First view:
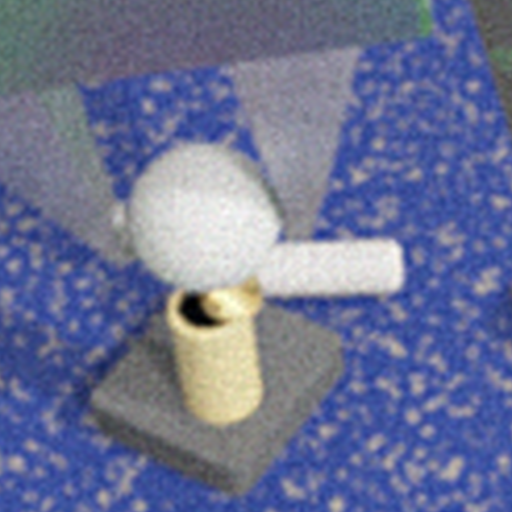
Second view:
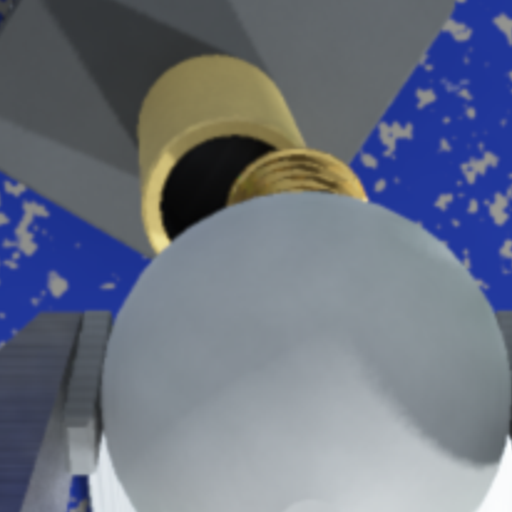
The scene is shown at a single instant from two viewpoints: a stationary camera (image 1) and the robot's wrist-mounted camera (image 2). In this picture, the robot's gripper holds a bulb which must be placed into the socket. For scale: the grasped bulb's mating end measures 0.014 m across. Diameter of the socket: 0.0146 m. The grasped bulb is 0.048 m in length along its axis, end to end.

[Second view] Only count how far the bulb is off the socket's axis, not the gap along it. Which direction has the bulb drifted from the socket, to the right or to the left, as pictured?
It has drifted to the right.
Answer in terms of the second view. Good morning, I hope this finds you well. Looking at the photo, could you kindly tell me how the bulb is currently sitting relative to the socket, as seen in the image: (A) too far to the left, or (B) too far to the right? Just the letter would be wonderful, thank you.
B
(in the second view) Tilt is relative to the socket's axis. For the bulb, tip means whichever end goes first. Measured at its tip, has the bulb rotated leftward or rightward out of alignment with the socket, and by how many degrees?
Rightward, 8°
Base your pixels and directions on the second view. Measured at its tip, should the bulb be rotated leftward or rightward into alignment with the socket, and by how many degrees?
Leftward, 8°
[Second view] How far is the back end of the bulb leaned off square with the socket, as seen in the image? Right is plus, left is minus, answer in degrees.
-8°
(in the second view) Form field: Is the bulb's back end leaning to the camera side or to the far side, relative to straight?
The back end leans 8° to the far side.
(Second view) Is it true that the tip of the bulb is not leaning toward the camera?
No
